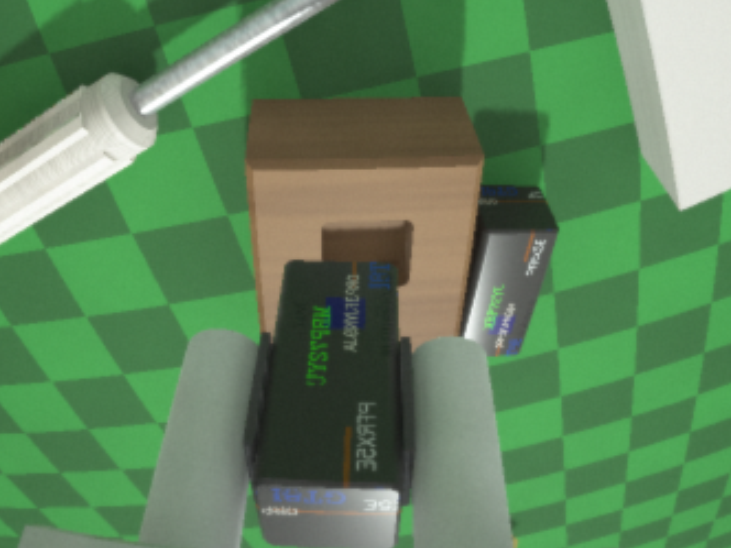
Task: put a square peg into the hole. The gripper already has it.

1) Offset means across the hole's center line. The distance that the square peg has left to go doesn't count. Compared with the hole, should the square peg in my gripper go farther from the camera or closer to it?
It should go farther from the camera.
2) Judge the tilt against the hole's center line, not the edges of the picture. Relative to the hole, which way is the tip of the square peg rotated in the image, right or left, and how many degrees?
Right, 5.1 degrees
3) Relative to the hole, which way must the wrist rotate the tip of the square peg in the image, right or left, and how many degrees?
Left, 5.1 degrees
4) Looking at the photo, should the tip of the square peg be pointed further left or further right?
It should be pointed further left.
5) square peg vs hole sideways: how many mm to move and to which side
6 mm, right
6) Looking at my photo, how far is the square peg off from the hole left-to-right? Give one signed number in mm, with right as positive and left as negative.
-6 mm
